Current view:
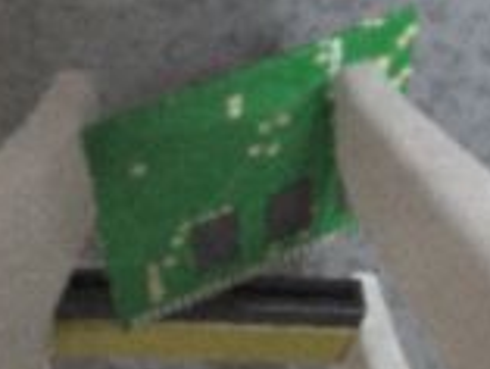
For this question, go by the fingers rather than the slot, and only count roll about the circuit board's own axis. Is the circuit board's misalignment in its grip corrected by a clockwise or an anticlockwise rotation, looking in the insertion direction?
Clockwise
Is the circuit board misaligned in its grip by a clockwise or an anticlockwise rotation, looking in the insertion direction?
Anticlockwise
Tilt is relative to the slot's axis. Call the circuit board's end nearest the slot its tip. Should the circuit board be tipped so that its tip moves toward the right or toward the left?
Its tip should move toward the left.
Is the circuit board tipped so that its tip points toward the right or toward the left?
Its tip points toward the right.
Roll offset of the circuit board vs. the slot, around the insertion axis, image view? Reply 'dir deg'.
ccw 23
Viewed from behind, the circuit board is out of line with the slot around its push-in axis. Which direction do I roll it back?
Clockwise
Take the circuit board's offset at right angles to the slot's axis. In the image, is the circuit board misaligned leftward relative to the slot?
No
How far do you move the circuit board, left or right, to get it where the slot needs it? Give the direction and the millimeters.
7.2 mm left
